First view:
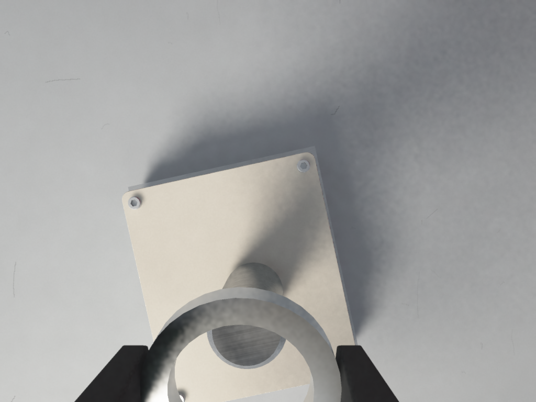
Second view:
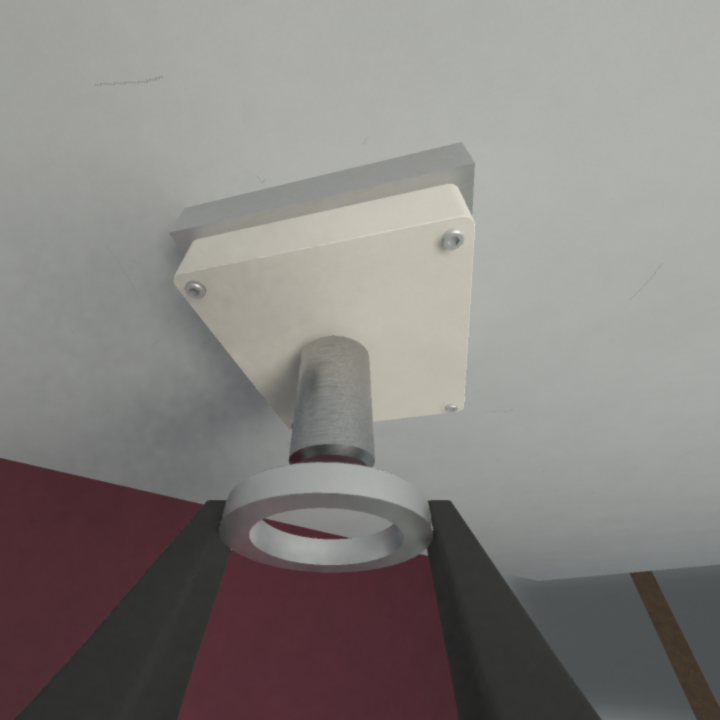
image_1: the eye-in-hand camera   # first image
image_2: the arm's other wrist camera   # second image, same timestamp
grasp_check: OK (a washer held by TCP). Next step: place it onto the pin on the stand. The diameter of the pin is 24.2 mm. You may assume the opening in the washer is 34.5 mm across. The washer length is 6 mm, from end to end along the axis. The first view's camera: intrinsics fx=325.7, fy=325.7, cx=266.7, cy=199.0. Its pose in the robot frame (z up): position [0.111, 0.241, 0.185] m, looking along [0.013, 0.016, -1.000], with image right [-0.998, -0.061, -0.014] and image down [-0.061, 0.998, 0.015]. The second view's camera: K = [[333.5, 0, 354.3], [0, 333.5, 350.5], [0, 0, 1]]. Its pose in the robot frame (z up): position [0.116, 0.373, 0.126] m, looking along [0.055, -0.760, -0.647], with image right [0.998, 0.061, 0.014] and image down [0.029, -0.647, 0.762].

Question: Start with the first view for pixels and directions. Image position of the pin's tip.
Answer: [246, 331]
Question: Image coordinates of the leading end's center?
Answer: [242, 375]
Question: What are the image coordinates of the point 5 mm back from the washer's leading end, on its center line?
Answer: [241, 389]
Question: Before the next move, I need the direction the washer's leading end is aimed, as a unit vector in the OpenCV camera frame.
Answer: [0.00, -0.15, 0.99]
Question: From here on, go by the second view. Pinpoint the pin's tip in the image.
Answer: [331, 469]
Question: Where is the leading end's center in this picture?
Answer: [328, 513]
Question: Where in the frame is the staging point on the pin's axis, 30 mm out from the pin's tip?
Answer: [327, 605]
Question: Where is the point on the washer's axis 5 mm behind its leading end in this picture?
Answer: [327, 535]
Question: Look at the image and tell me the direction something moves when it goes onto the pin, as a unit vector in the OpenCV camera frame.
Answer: [-0.01, -0.76, 0.65]
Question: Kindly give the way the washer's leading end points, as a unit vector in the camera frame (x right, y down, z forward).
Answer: [0.00, -0.67, 0.74]
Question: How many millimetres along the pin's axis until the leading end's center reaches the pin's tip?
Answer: 12.7 mm
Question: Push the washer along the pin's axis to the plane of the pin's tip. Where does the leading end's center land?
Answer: [330, 461]
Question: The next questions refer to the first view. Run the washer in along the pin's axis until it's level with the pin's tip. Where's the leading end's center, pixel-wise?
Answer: [246, 351]
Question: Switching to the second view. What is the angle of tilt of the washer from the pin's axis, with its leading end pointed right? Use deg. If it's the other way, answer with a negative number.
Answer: 1
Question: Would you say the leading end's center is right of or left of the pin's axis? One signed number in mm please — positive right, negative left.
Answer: -0.4
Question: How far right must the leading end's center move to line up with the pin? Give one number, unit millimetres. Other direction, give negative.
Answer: 0.4
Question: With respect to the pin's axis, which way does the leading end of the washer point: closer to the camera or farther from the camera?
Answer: Farther
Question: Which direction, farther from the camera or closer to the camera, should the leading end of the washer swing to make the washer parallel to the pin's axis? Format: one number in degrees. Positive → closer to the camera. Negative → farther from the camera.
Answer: 8
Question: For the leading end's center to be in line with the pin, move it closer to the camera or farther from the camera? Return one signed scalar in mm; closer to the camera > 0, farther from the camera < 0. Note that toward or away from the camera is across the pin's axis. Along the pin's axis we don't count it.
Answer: -5.7
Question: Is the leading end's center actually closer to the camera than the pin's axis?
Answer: Yes
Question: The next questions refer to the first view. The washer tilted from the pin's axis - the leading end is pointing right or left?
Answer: Left
